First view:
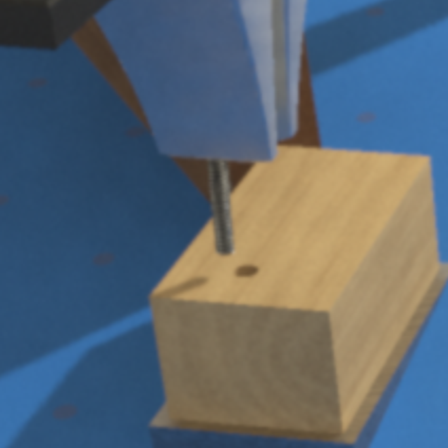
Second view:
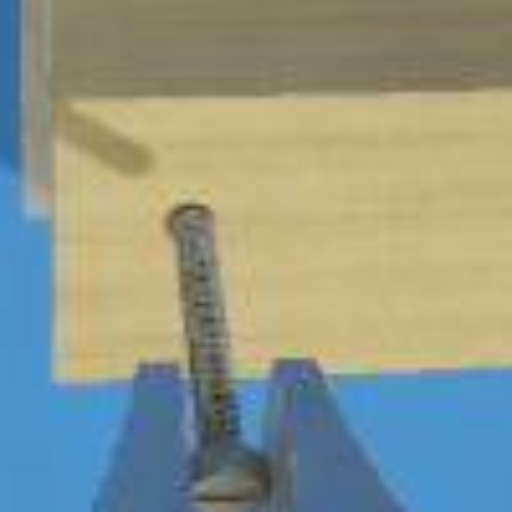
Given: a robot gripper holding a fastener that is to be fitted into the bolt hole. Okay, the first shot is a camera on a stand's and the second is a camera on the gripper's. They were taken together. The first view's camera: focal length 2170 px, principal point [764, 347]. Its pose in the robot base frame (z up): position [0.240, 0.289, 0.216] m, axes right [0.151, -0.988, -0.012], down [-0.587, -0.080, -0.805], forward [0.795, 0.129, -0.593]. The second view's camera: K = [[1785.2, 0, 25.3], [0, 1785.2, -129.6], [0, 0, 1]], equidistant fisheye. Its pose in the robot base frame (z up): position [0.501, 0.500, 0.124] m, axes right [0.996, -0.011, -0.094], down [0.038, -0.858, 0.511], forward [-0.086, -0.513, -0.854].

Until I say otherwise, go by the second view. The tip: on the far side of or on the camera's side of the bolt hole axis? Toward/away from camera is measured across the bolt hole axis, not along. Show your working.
The second view: tip at [193, 223], bolt hole at [189, 223]
The first view: tip at [225, 251], bolt hole at [245, 271]
Let g be the gap along the axis, d the offset away from the second view's camera, and s the offset to the right in the second view
s ≈ 0.2 mm
In the second view it looks 0.1 mm out along the axis: 0.67 g + 0.74 d = 0.1
In the first view it looks 3.4 mm out along the axis: 0.88 g - 0.14 d + 0.45 s = 3.4
Solving: g = 3.3 mm, d = -2.9 mm
Final answer: camera's side

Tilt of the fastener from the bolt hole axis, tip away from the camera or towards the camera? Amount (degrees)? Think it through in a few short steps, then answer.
Tip at [193, 223]
20 mm back along its center line: [220, 445]
If it were straight, that would be at [215, 436]
The difference has a component of 9.9 px away from the camera
At about 10.25 px/mm, that's 9.9 / 10.25 = 1.0 mm
Its rear end leans asin(1.0 / 20) = 3° that way, so its tip points towards the camera
Final answer: 3 degrees towards
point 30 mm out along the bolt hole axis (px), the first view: [221, 94]
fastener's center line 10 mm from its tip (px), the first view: [220, 193]
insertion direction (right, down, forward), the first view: [0.00, 0.86, 0.52]
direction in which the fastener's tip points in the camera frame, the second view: [-0.02, -0.55, 0.83]
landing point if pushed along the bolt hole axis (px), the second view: [189, 193]
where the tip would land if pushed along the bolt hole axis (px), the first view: [227, 270]
